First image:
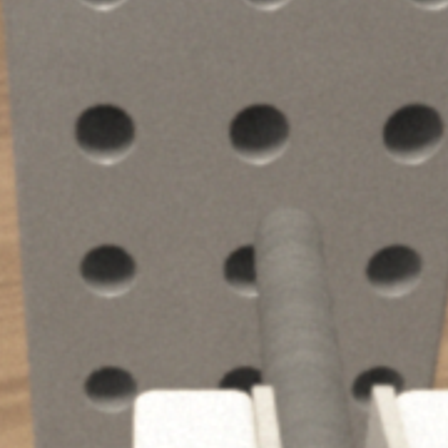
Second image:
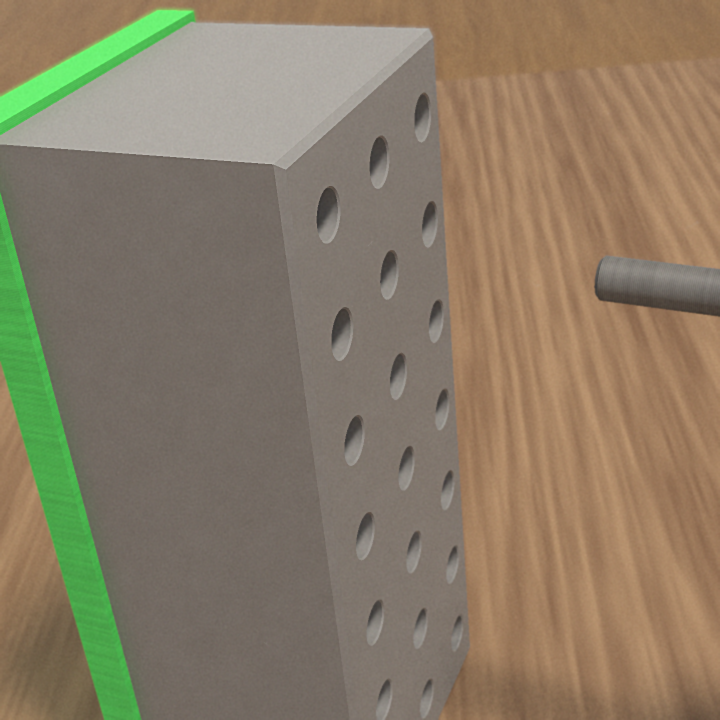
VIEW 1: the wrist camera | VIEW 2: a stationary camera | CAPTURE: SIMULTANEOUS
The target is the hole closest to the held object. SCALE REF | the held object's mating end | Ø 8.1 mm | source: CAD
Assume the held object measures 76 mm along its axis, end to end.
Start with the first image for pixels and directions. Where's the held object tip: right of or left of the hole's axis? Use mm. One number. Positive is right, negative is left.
1.1

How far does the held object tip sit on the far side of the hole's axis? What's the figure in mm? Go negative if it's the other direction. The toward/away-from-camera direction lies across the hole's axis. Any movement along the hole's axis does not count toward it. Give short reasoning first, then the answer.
The first image: tip at [287, 234], hole at [259, 133]
The second image: tip at [599, 277], hole at [389, 274]
Let g be the gap along the axis, d the offset away from the first image's camera, and s the offset to the right in the first image
s ≈ 1.1 mm
In the first image it looks 12.2 mm out along the axis: 0.39 g + 0.92 d - 0.01 s = 12.2
In the second image it looks 37.1 mm out along the axis: 0.93 g + 0.24 d + 0.26 s = 37.1
Solving: g = 40.6 mm, d = -3.9 mm
Final answer: -3.9

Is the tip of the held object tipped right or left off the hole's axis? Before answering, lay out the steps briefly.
Tip at [287, 234]
30 mm back along its center line: [301, 371]
If it were straight, that would be at [314, 370]
The difference has a component of 12.7 px left
At about 10.0 px/mm, that's 12.7 / 10.0 = 1.3 mm
Its tail end leans asin(1.3 / 30) = 2° that way, so its tip points right
Final answer: right
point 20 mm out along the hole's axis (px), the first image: [269, 191]
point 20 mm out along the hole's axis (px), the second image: [489, 285]
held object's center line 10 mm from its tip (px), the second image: [655, 284]
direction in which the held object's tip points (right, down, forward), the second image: [-0.90, -0.15, 0.40]
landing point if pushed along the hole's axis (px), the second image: [388, 256]
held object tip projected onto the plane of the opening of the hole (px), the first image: [262, 109]

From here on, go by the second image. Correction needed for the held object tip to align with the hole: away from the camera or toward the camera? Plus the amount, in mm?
1.6 mm away

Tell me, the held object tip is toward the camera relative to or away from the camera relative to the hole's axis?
toward
